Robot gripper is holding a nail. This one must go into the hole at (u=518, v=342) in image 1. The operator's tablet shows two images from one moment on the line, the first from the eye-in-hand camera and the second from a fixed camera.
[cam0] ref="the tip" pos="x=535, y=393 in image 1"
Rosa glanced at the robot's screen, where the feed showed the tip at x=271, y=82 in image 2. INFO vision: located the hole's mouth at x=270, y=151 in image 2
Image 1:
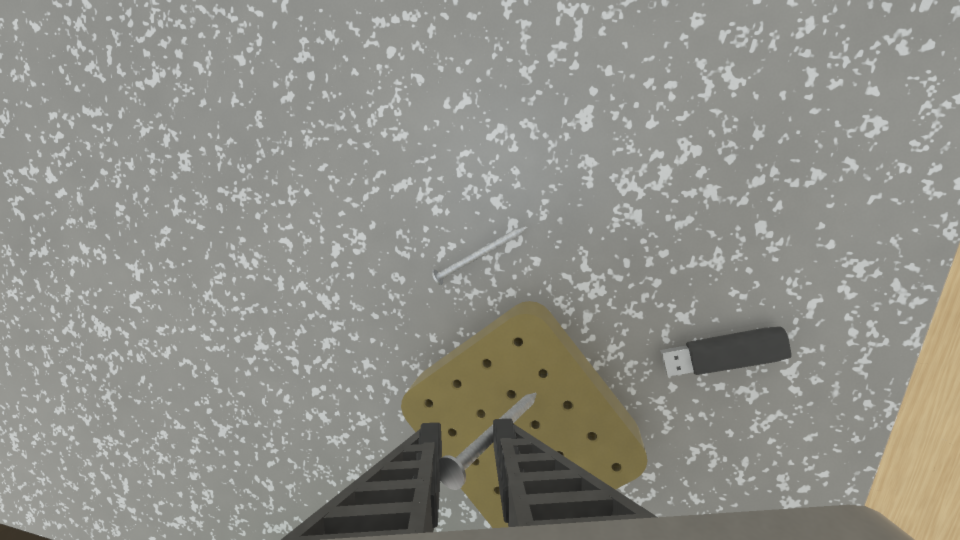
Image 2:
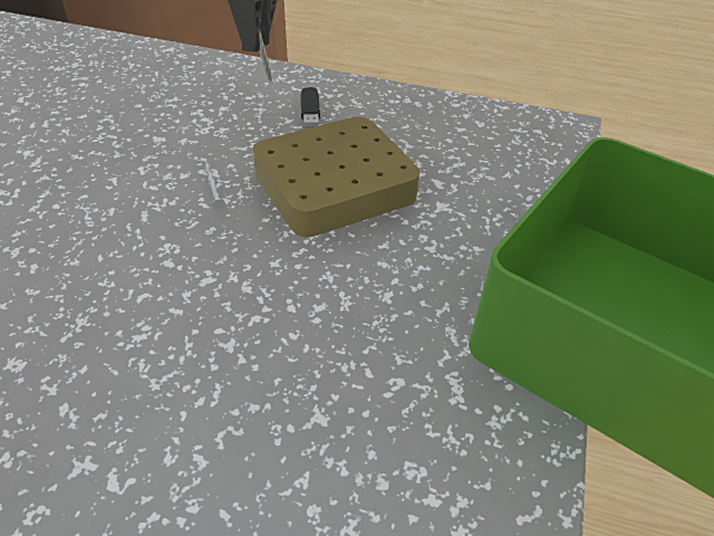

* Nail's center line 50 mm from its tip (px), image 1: x=455, y=468
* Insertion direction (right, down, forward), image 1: [0.19, -0.19, 0.96]
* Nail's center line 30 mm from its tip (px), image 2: x=261, y=48
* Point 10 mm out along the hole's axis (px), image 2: x=269, y=139
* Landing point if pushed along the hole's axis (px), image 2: x=276, y=143
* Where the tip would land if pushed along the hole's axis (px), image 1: x=542, y=345
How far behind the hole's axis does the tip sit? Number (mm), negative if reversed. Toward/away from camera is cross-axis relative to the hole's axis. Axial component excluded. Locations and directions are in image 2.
10.3
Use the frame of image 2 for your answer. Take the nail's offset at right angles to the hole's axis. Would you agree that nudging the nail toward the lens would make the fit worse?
No
